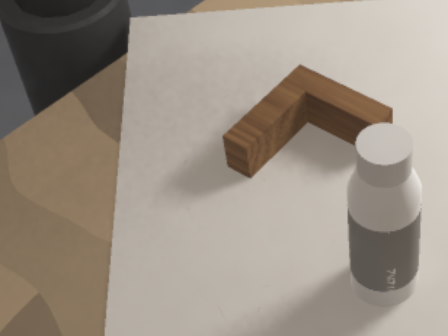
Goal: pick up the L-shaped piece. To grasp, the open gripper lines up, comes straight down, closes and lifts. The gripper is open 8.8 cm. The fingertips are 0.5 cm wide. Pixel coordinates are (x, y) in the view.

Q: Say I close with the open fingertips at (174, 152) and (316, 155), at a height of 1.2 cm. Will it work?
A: Yes.
